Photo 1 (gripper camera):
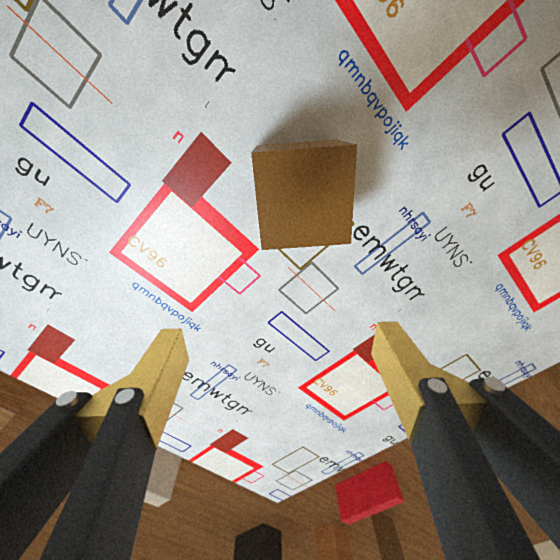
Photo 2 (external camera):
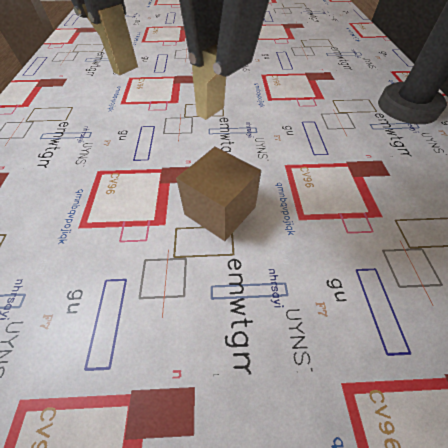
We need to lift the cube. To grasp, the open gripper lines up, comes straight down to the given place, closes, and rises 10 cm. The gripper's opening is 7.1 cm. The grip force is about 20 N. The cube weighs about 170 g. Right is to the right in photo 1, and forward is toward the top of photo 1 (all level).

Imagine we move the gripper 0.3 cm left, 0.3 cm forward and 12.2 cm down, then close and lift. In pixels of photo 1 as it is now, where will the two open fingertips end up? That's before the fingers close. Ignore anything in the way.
(225, 230) and (319, 227)

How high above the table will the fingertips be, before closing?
2.3 cm

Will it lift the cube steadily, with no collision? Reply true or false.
false

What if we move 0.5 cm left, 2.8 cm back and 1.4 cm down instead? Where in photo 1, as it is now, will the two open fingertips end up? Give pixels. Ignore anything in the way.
(193, 370) and (344, 365)

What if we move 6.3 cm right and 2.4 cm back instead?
(345, 385) and (513, 380)

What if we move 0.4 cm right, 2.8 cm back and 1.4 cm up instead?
(199, 426) and (384, 419)

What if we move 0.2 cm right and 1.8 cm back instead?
(196, 377) and (370, 372)

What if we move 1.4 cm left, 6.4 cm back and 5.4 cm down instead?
(203, 362) and (311, 358)

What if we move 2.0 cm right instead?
(239, 344) and (426, 338)

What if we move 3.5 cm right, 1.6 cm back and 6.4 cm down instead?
(276, 291) and (393, 288)

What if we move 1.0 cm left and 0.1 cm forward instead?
(158, 343) and (347, 336)
